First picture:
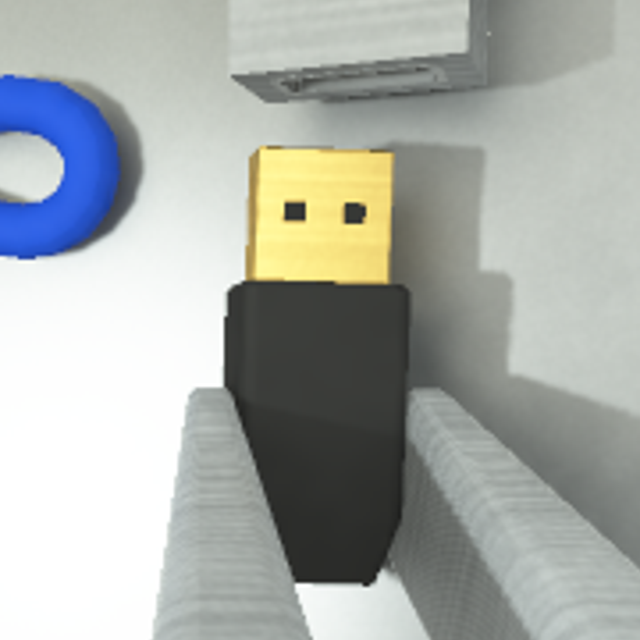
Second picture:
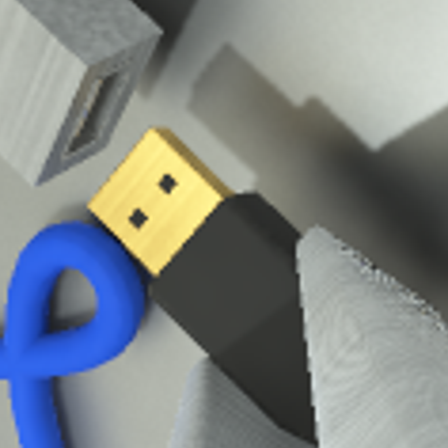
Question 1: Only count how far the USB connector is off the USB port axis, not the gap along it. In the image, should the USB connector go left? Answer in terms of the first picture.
No
